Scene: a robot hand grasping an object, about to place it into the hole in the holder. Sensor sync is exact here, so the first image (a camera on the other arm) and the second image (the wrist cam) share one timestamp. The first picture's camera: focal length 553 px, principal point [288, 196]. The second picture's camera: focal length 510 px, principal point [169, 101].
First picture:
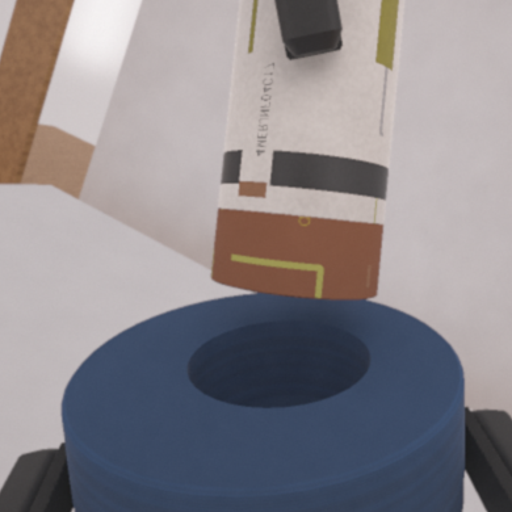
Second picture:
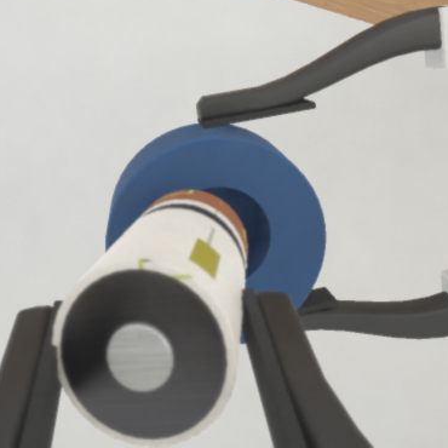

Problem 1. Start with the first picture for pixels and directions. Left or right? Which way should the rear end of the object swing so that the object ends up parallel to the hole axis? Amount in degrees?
left, 9°

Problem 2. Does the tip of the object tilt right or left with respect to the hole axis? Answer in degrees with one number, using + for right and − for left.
-9

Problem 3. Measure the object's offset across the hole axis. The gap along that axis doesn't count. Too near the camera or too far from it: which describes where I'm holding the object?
Too far from it.

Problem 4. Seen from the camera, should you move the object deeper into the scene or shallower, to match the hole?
Shallower

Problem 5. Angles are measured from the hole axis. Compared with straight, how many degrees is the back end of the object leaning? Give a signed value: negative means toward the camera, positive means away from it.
+13°

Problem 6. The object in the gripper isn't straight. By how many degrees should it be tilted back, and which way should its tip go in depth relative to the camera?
13°, tip away from the camera

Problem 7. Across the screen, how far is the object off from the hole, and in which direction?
2.8 mm to the right

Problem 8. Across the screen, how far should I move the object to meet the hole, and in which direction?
2.8 mm to the left

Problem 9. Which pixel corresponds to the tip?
[293, 286]

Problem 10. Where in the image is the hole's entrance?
[279, 357]

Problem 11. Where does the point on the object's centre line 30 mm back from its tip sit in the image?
[312, 97]

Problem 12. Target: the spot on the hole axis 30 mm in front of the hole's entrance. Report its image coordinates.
[266, 152]

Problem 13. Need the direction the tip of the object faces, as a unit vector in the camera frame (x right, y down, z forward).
[-0.10, 0.99, -0.04]

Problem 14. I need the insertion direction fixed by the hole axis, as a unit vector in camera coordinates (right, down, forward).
[0.05, 0.98, 0.18]

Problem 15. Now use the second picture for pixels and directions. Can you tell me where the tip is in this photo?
[191, 245]

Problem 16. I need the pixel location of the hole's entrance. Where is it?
[218, 238]

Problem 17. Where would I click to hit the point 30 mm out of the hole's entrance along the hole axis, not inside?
[241, 303]

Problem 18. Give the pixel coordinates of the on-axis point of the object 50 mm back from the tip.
[141, 354]

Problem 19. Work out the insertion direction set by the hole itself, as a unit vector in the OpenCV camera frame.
[-0.05, -0.15, 0.99]

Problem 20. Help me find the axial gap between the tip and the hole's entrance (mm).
8.0 mm

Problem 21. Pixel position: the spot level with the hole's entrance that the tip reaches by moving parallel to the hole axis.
[188, 231]

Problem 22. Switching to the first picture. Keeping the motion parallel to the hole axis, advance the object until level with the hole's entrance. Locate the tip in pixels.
[296, 335]

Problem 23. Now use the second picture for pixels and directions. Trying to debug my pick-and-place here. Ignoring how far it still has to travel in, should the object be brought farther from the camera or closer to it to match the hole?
Farther

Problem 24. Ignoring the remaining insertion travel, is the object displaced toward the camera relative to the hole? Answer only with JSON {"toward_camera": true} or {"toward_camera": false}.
{"toward_camera": true}
